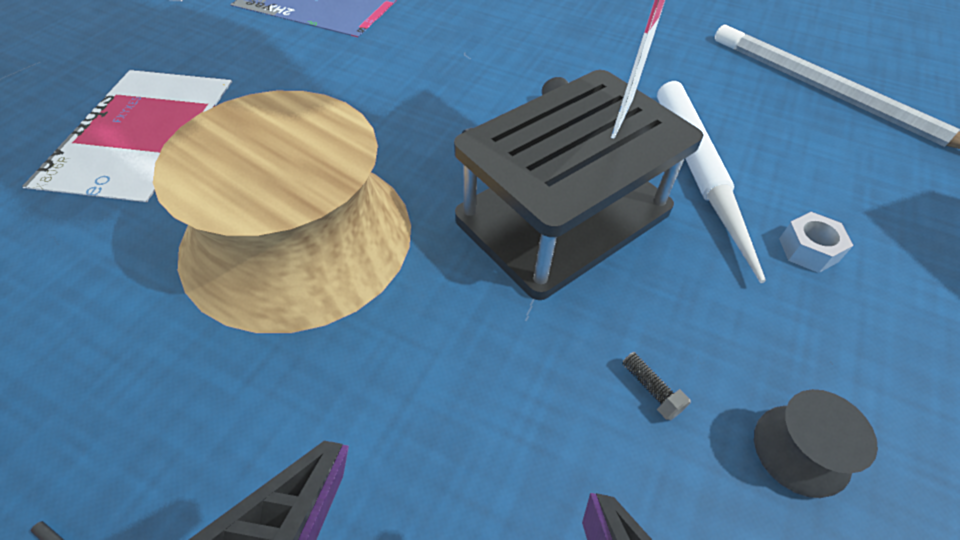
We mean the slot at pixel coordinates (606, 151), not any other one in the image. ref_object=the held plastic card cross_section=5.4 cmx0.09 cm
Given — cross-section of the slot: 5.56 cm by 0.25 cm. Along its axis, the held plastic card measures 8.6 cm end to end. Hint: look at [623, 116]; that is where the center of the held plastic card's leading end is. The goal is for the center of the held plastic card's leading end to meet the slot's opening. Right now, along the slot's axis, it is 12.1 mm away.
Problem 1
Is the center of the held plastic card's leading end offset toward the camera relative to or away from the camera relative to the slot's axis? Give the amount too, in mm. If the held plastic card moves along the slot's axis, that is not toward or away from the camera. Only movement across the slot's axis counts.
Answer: 3.8 mm away
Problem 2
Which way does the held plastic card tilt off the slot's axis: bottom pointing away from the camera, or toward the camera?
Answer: toward
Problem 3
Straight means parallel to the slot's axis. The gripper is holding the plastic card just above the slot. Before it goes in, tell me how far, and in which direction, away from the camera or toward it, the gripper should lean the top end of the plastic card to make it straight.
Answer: 21 degrees, toward the camera
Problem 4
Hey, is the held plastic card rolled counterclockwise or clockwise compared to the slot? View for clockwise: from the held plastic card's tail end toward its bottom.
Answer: counterclockwise
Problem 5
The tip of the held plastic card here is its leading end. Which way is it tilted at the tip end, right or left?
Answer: left
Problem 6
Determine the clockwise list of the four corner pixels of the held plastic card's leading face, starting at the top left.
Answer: [629, 100], [632, 100], [614, 137], [611, 136]
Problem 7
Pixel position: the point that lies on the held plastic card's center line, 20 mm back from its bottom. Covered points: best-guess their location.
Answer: [643, 53]
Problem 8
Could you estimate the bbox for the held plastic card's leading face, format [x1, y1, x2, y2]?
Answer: [611, 100, 632, 137]
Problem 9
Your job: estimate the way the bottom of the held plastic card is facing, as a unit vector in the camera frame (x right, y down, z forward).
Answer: [-0.17, 0.83, 0.53]
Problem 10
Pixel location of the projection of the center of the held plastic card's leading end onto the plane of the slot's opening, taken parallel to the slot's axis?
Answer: [614, 145]
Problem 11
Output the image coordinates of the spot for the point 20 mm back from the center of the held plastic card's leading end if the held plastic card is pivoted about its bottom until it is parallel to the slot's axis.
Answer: [638, 61]
